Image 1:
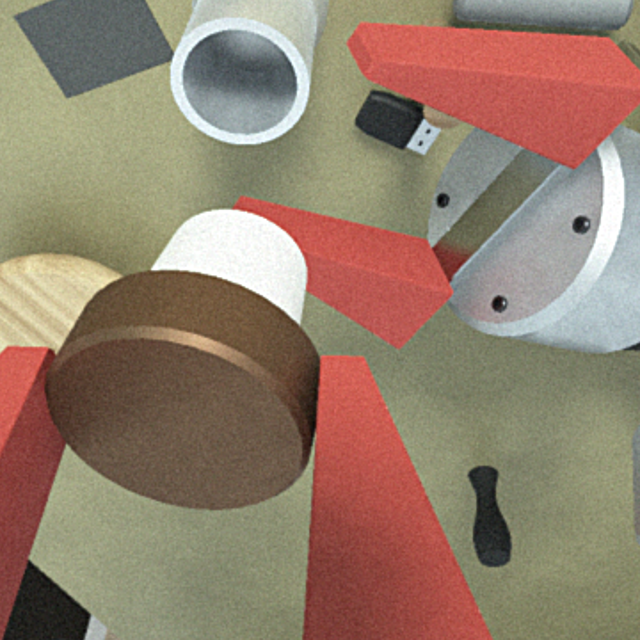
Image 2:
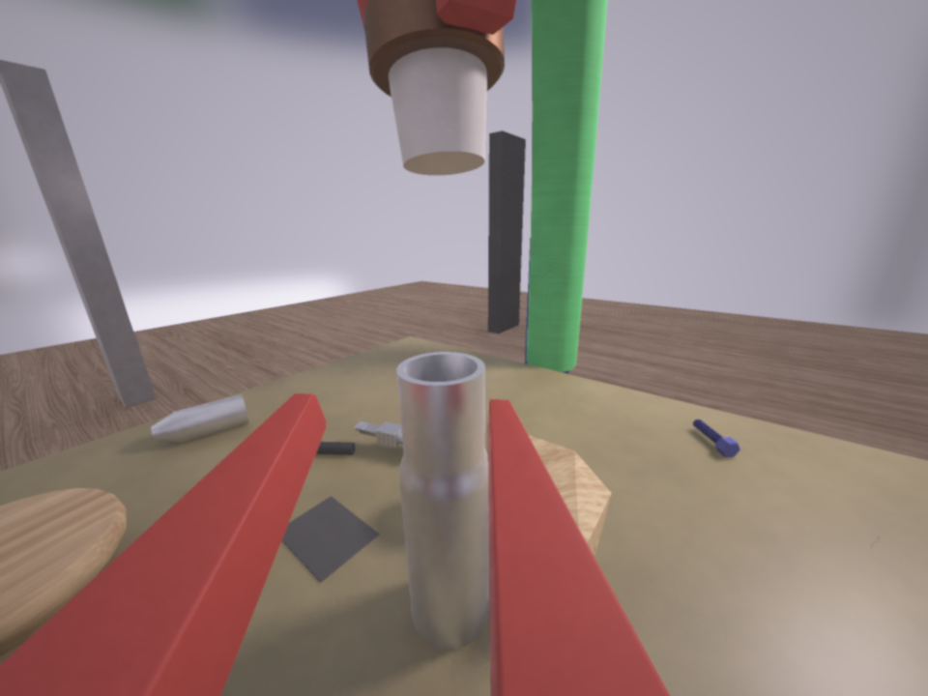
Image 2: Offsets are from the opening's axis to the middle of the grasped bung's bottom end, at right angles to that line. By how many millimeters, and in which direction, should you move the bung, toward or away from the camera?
6.8 mm away from the camera

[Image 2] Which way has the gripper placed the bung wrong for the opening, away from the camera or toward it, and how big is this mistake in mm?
Toward the camera, 6.8 mm.

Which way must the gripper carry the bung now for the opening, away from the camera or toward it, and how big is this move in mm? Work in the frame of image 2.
Away from the camera, 6.8 mm.

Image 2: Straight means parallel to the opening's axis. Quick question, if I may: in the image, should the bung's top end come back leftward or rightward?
It should come back 2° rightward.

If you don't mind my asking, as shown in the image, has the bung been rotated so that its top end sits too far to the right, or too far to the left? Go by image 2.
Its top end sits 2° too far to the left.

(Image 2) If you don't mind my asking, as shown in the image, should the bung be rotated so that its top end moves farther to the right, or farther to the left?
Its top end should move 2° farther to the right.

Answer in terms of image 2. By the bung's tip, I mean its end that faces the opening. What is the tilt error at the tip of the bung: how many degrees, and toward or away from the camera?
6° toward the camera

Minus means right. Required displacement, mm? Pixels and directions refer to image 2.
3.2 mm

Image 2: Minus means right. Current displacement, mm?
-3.2 mm

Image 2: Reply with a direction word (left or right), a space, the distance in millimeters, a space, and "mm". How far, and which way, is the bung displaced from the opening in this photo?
right 3.2 mm
